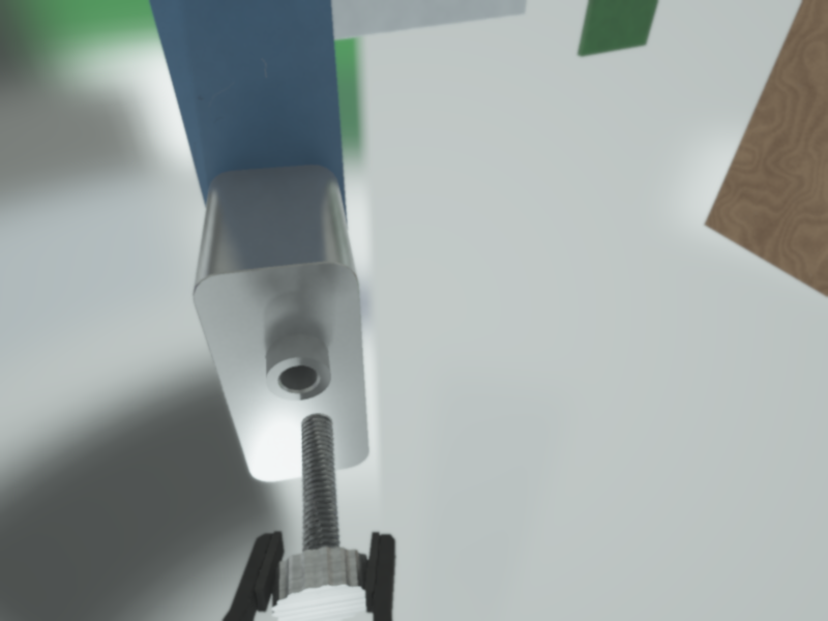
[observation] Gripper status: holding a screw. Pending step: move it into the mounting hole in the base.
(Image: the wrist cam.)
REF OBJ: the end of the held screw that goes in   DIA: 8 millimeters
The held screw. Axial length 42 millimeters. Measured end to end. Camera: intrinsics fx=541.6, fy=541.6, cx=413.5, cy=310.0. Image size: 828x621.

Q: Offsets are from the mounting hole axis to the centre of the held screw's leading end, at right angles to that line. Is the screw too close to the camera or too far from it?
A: Too far

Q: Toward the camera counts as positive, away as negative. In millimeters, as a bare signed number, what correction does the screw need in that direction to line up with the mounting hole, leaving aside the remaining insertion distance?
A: 13

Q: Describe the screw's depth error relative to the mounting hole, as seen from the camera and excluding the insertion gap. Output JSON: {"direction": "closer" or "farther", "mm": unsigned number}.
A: {"direction": "farther", "mm": 13}

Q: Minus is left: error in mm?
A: 3 mm

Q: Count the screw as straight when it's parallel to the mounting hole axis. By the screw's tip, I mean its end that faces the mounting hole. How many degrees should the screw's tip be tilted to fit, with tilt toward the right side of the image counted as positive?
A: -2°
